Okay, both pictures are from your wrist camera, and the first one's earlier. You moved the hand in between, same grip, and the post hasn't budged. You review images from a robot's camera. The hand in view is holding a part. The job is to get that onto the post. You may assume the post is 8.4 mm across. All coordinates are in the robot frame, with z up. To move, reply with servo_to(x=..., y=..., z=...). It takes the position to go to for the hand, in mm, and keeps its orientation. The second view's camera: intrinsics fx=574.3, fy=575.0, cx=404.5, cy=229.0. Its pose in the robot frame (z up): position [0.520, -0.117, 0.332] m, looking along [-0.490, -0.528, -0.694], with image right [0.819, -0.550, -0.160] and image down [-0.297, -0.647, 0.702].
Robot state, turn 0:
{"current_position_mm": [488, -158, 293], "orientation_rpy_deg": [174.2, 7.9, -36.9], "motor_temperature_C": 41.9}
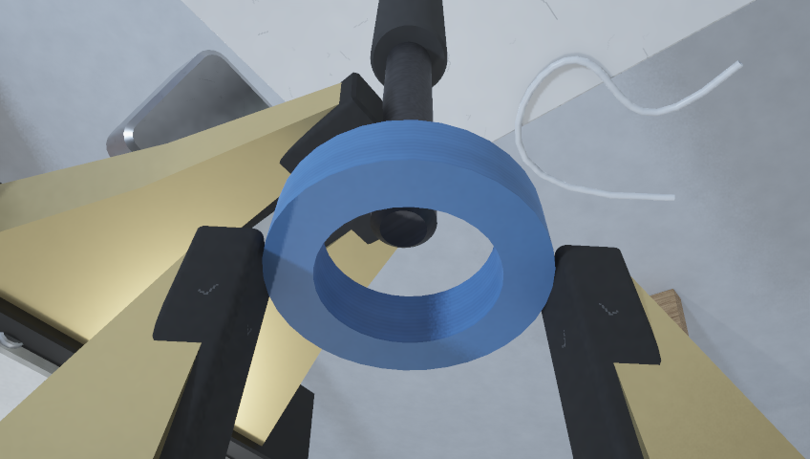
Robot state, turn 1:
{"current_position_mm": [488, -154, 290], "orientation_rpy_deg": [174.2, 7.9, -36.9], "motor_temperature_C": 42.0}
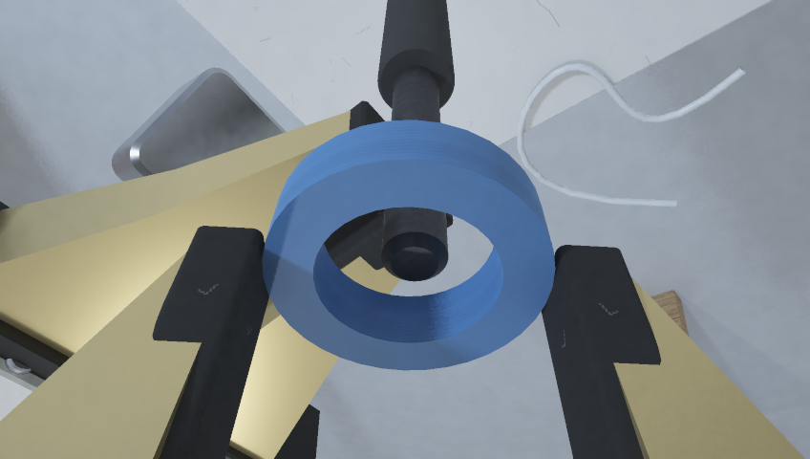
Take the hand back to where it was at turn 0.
servo_to(x=488, y=-158, z=293)
